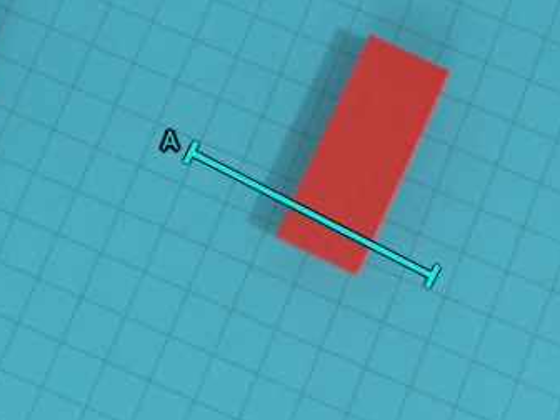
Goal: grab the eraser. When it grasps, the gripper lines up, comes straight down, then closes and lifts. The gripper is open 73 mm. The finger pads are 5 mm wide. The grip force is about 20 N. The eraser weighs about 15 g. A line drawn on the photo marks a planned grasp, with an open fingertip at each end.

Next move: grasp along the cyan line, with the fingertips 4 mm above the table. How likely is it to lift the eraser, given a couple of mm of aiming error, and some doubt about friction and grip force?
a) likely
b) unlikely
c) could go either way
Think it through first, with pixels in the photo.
Open fingertips: [191, 152] and [432, 276]
Way in: clear.
The fingers overlap it by 9 mm from their tips.
Width at the pads: 23 mm
Once gripped, the pads press on it head-on.
Weight: about 15 g
Center of mass: [361, 154], 21 mm horizontally from the middle of where it's gripped
The pads can hold that.
Answer: a
